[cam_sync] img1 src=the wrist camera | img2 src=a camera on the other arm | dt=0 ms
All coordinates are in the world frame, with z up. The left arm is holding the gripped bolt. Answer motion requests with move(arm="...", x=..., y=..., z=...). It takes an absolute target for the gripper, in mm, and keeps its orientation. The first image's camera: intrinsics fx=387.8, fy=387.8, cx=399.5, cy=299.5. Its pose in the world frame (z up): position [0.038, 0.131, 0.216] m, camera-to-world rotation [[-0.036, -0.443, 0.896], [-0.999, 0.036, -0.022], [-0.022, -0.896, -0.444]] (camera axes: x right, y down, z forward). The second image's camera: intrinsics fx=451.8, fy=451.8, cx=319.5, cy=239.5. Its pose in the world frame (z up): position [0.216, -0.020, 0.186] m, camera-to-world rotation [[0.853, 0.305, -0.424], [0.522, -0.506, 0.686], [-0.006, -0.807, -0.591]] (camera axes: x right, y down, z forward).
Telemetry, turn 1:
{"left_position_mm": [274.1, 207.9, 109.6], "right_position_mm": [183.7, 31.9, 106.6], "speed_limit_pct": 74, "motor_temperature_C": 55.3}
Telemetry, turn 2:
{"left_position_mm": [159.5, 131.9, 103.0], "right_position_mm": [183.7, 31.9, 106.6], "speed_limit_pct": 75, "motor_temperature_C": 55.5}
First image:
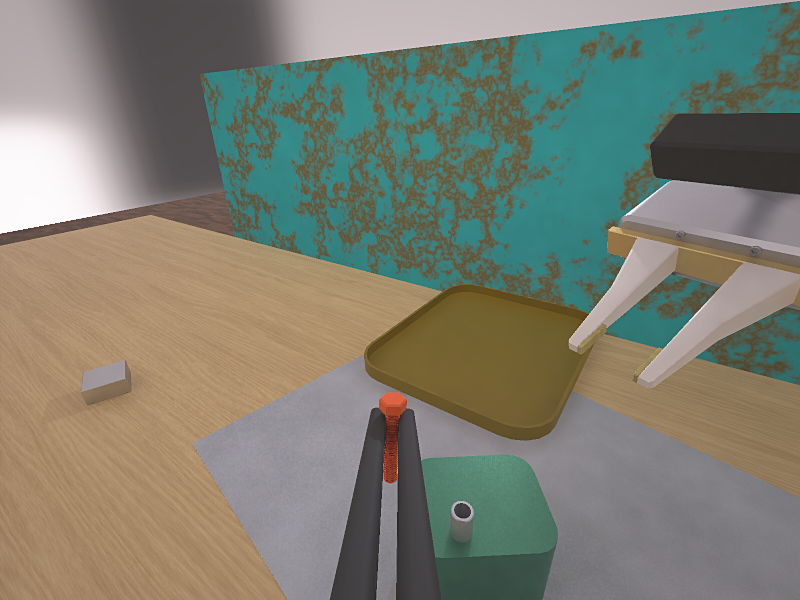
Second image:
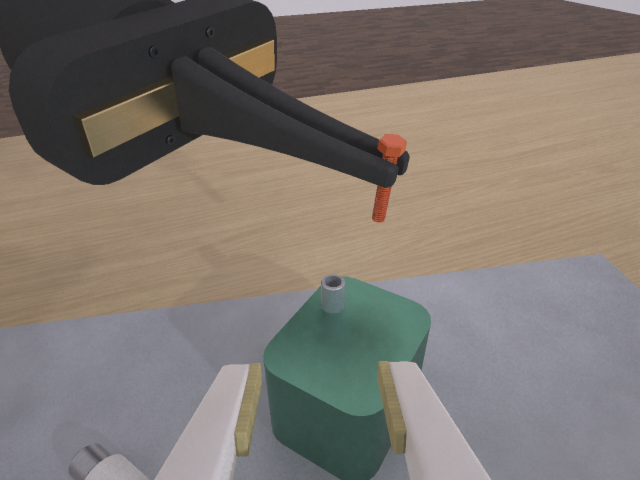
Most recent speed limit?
75%
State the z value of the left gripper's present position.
103.0
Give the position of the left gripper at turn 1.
[274.1, 207.9, 109.6]
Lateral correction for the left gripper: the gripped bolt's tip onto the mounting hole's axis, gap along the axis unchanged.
move(arm="left", x=154.5, y=101.6, z=103.0)
